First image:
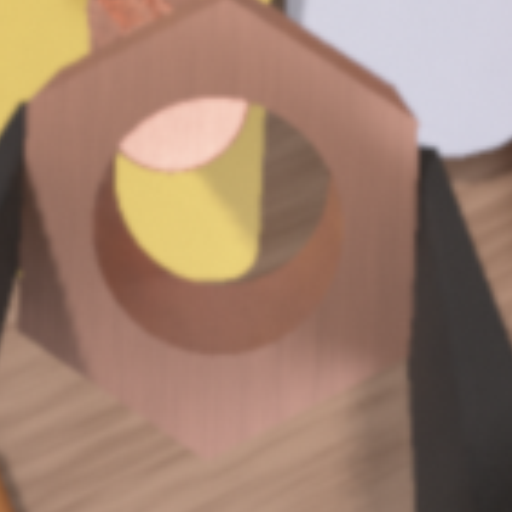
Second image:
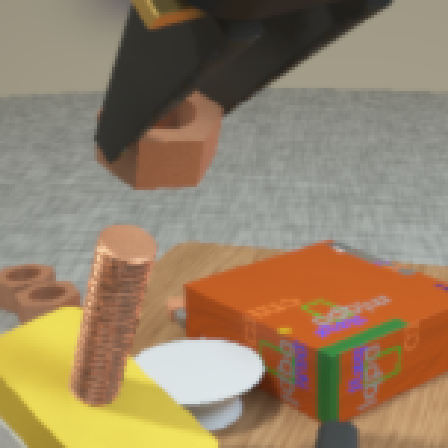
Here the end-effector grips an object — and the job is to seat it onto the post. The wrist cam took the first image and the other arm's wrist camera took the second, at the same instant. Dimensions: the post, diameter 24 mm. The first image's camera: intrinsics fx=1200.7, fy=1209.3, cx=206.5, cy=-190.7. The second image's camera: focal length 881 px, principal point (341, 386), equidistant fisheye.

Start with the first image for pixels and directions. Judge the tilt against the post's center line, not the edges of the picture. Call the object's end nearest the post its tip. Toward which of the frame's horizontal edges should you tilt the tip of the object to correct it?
Toward the top edge
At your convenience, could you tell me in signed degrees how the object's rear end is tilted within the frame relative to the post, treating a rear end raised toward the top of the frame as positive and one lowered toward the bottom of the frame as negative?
+3°
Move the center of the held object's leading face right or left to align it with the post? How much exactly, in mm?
left, 2 mm
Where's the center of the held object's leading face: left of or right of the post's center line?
right
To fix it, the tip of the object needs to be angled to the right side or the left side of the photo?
It needs to be angled to the left side.
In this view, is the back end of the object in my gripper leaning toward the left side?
Yes
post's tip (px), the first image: (173, 95)
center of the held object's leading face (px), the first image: (222, 174)
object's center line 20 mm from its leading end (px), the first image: (217, 225)
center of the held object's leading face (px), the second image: (156, 157)
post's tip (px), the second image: (128, 241)
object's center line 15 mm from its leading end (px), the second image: (160, 122)
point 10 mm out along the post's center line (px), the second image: (134, 221)
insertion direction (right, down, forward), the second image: [-0.35, 0.68, 0.65]
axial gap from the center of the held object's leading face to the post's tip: 38 mm
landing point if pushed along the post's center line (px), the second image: (133, 240)
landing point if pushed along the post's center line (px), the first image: (190, 97)
